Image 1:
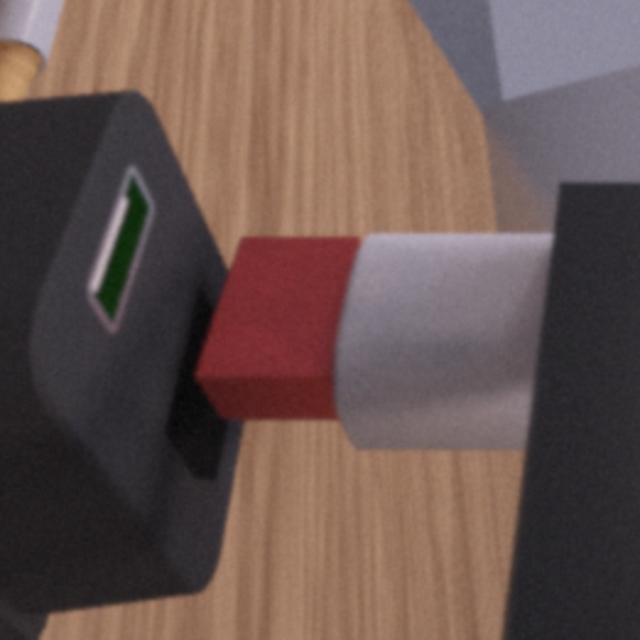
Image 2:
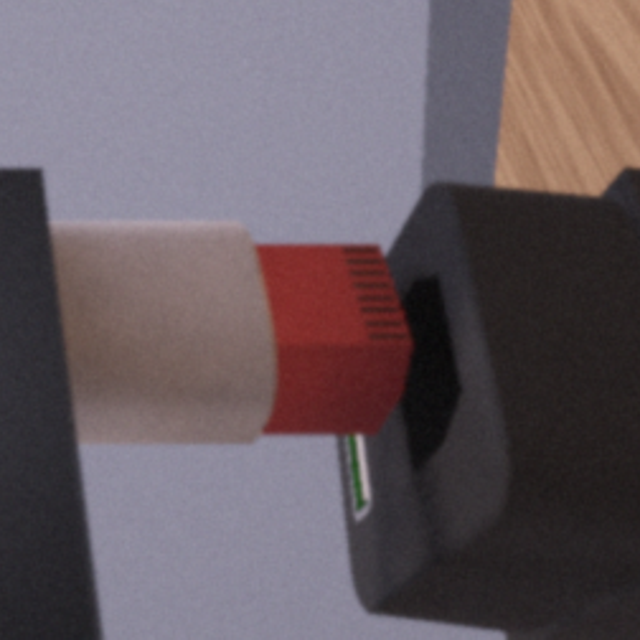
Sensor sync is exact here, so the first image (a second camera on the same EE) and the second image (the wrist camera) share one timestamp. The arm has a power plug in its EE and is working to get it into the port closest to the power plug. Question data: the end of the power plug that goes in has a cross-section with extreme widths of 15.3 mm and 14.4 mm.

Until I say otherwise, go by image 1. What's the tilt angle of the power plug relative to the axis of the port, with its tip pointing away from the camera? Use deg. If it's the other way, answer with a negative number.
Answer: 3

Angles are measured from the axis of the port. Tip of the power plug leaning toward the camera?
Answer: No

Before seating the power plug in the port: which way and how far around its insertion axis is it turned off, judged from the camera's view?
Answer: counterclockwise 4°

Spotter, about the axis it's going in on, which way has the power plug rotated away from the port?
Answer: Counterclockwise

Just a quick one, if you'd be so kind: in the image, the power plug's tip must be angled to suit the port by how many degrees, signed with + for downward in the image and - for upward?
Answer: +6°

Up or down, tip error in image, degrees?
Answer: Up 6°
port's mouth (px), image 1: (205, 393)
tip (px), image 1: (237, 339)
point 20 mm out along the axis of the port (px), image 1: (404, 370)
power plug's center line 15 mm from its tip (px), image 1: (382, 339)
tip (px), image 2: (376, 329)
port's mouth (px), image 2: (423, 363)
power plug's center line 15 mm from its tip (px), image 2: (226, 329)
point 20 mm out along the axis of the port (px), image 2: (210, 340)
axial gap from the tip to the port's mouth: 3.1 mm
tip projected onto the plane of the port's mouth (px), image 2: (407, 332)
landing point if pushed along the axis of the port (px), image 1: (207, 342)

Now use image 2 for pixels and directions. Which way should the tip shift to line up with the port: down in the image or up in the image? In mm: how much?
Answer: down, 2.7 mm

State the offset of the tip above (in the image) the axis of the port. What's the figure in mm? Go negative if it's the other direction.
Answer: 2.7
